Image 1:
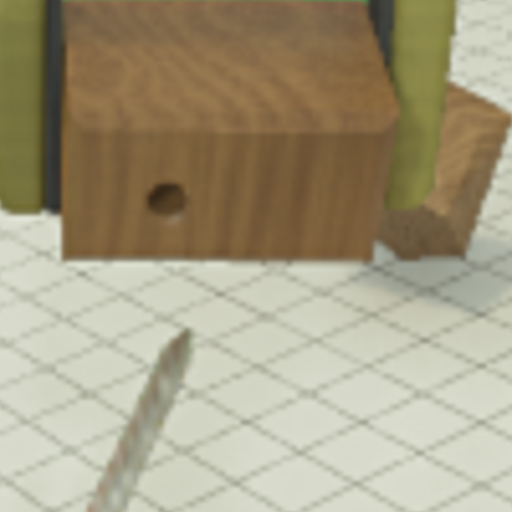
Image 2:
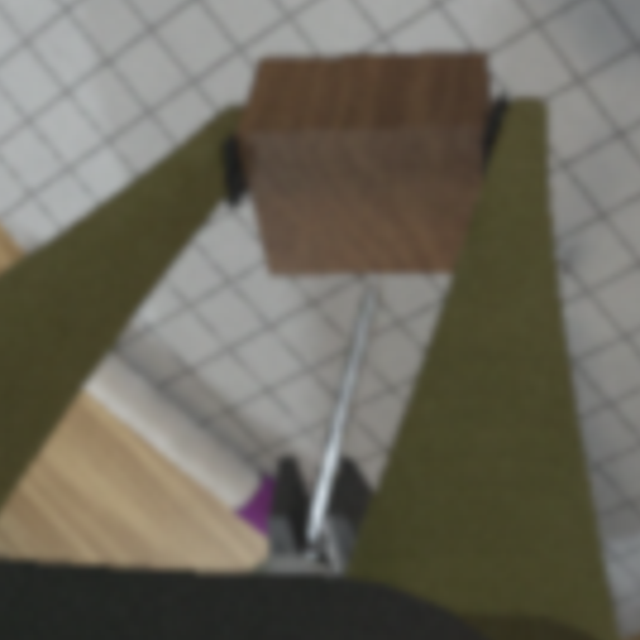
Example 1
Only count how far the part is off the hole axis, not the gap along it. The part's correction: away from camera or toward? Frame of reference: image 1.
Toward the camera.
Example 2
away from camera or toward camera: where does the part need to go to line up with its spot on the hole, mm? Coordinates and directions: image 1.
toward camera, 5.5 mm
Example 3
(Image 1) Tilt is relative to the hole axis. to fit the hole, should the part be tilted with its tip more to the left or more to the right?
left
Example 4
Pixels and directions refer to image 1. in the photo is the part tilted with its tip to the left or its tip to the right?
right
